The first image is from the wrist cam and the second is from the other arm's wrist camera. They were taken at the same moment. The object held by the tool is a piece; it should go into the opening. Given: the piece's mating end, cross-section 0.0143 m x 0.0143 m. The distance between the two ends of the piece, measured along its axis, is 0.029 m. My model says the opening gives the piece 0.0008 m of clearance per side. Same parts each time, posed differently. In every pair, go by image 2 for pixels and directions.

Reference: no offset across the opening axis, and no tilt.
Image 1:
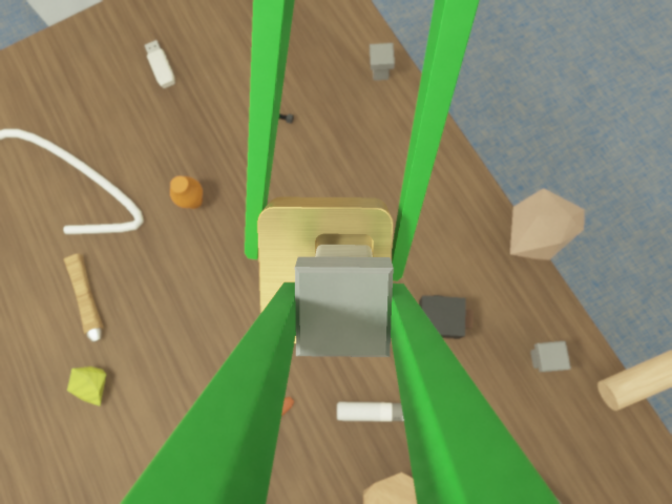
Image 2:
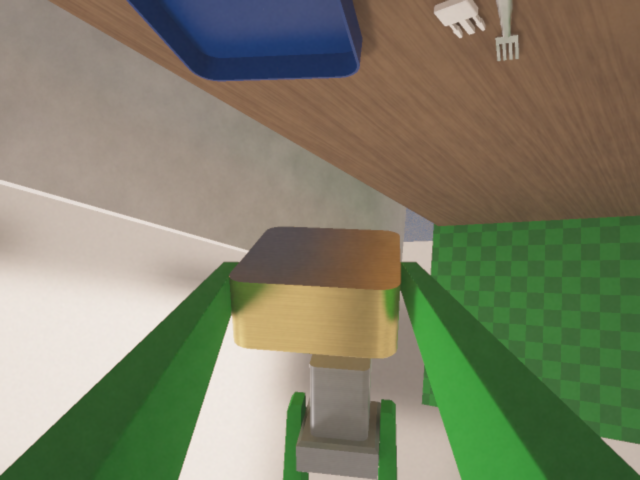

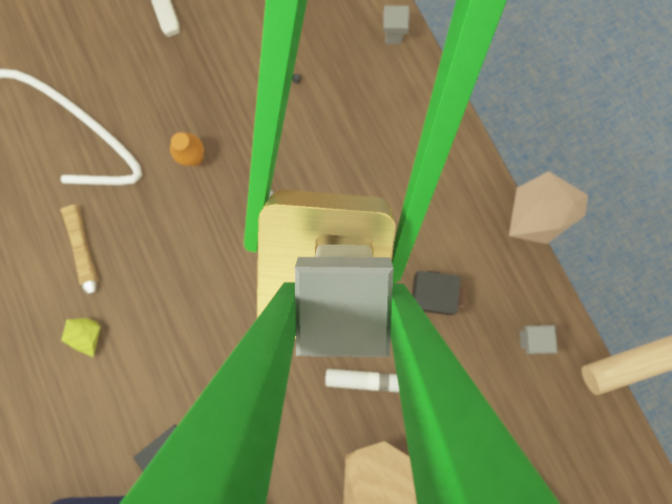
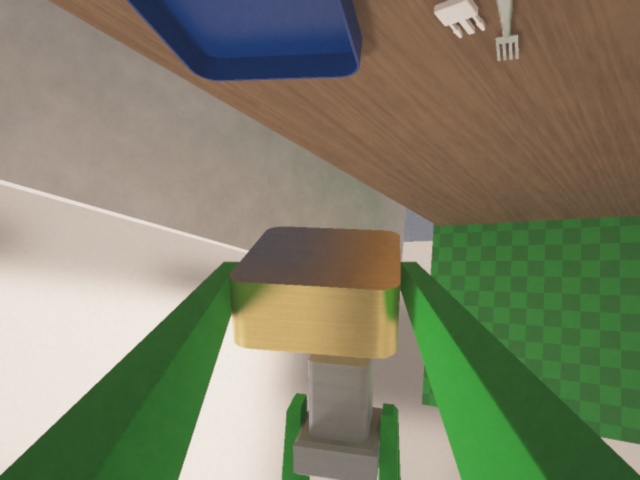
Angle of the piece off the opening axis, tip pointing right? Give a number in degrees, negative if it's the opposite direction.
0
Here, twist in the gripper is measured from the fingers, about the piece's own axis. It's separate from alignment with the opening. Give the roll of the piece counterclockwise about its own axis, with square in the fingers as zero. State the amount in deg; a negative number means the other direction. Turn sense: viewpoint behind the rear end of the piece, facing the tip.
0
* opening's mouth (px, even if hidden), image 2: (342, 322)

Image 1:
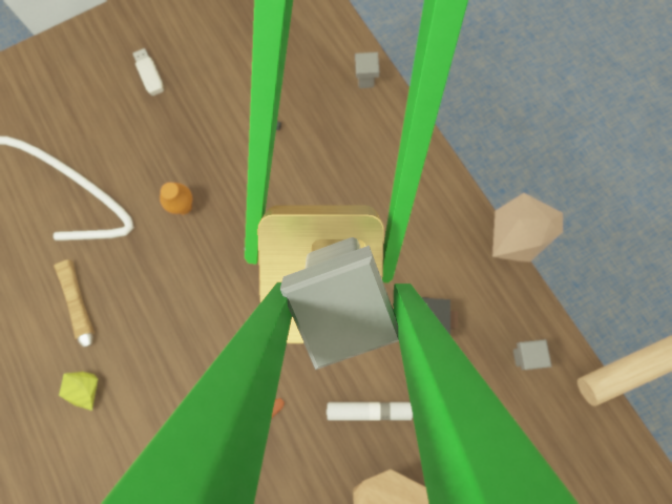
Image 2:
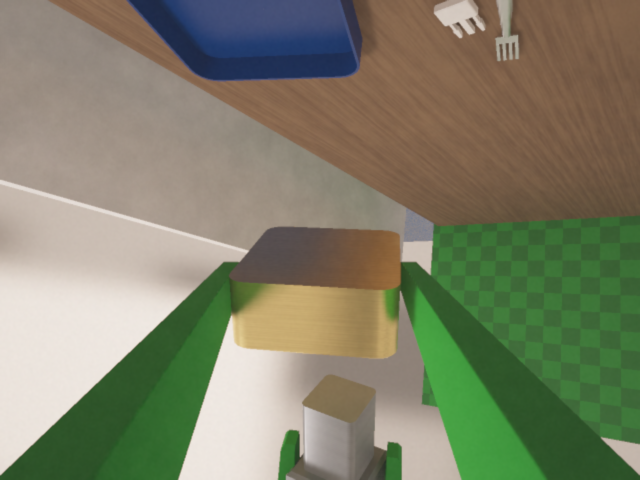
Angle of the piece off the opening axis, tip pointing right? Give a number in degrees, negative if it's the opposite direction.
0
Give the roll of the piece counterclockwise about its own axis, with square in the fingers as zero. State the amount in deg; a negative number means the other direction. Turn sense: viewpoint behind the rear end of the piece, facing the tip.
21
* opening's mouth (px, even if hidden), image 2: (342, 322)

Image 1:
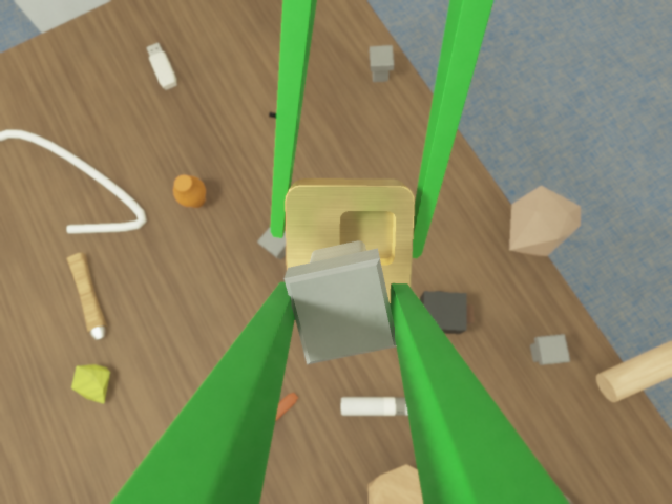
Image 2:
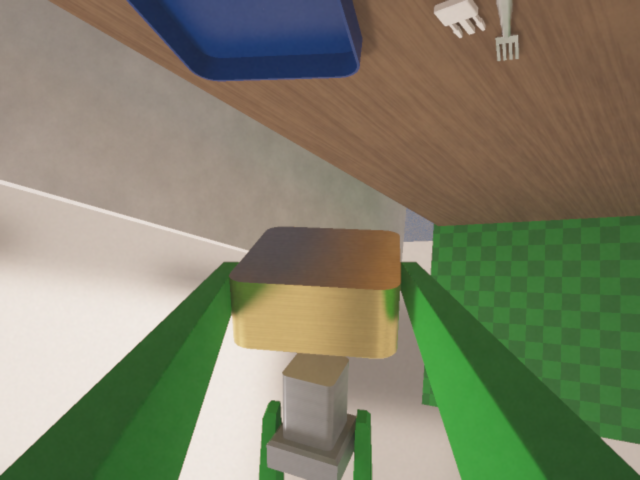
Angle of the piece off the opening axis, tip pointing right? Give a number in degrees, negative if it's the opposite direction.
1
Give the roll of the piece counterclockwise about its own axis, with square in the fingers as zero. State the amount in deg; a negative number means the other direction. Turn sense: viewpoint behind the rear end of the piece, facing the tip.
13
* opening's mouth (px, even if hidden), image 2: (342, 322)

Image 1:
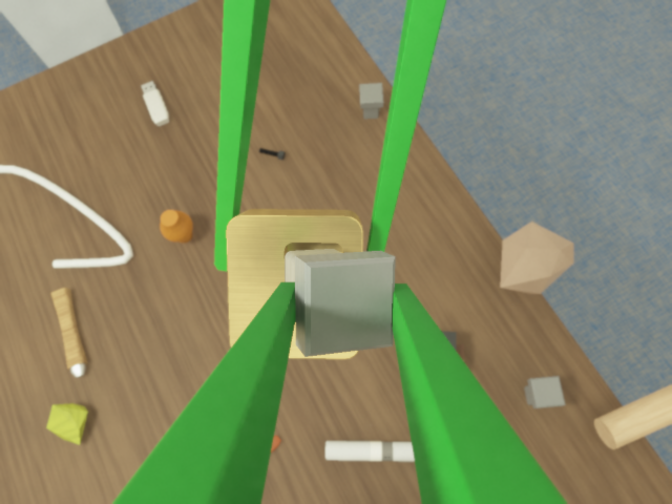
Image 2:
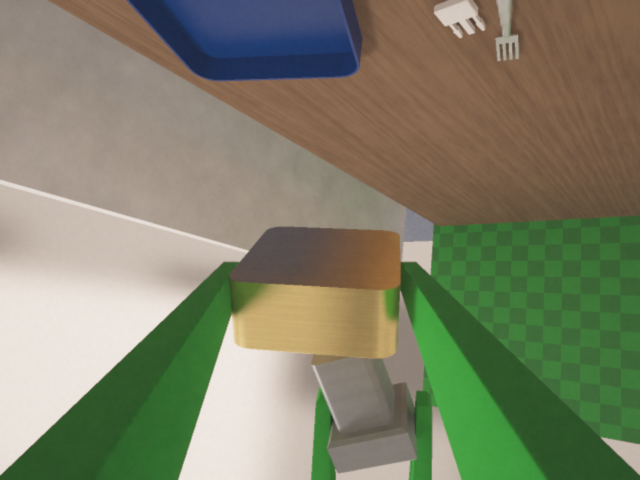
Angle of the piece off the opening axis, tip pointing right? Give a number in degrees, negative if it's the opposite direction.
-20
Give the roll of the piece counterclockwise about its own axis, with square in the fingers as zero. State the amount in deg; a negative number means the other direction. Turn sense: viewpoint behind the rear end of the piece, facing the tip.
0
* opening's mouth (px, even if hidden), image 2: (342, 322)

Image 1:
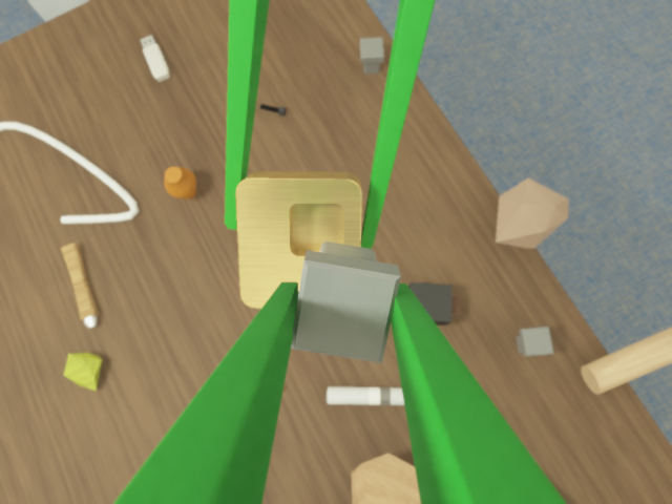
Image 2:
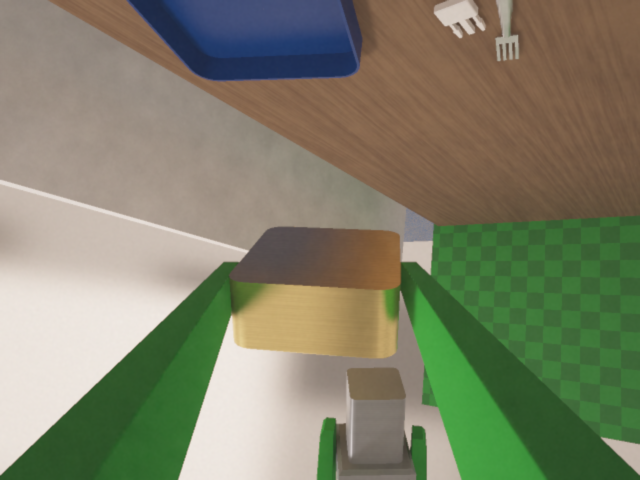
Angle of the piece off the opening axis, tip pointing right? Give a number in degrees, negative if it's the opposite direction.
0
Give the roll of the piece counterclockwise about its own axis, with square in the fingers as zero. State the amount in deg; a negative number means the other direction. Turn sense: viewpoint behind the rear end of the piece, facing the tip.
-9
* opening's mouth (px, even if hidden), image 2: (342, 322)
